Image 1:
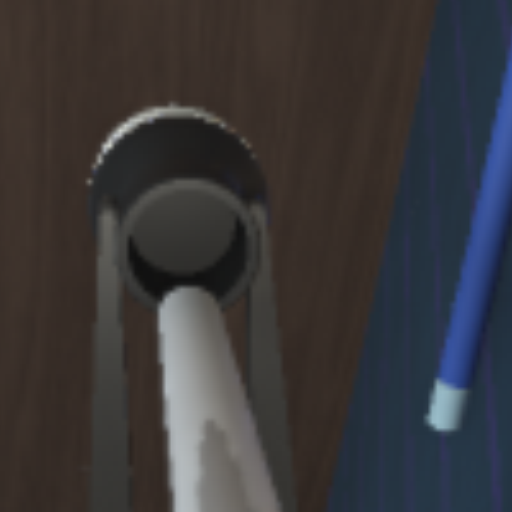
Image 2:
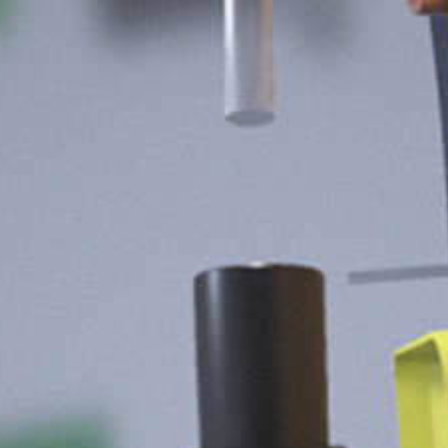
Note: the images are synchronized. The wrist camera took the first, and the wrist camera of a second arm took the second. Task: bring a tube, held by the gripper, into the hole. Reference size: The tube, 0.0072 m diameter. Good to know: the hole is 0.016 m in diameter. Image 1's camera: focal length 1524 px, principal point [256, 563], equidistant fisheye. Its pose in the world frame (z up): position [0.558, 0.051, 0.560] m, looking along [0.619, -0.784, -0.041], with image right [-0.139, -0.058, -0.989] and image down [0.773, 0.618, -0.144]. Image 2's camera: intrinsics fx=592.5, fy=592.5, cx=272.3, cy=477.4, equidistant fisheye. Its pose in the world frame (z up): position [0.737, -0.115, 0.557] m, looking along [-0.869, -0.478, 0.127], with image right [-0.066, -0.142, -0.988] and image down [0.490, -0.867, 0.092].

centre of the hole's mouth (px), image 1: [188, 249]
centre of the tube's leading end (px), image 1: [189, 316]
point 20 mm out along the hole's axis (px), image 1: [193, 272]
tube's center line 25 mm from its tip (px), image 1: [197, 360]
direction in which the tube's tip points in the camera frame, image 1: [-0.08, -0.34, 0.94]
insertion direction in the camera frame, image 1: [-0.07, -0.34, 0.94]
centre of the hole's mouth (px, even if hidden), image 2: [258, 274]
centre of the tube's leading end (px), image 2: [250, 118]
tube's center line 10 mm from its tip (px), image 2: [249, 62]
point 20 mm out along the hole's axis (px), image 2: [255, 150]
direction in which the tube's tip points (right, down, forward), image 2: [0.03, 0.98, 0.17]
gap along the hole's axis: 24 mm
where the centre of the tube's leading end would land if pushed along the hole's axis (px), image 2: [255, 269]
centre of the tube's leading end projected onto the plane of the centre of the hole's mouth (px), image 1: [184, 283]
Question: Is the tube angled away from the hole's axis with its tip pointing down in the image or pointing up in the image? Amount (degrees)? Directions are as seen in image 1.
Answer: down, 0.1°
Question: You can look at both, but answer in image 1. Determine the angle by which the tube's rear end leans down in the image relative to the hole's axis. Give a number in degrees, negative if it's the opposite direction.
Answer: -0.1
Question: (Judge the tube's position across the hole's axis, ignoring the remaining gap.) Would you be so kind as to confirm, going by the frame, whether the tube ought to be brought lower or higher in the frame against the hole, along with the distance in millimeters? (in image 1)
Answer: Higher, 5 mm
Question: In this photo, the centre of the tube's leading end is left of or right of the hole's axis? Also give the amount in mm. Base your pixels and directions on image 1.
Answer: left, 1 mm
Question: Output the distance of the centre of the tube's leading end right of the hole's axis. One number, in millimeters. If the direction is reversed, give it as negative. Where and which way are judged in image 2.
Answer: 0
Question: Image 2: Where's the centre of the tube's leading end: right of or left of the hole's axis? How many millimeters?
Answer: 0 mm
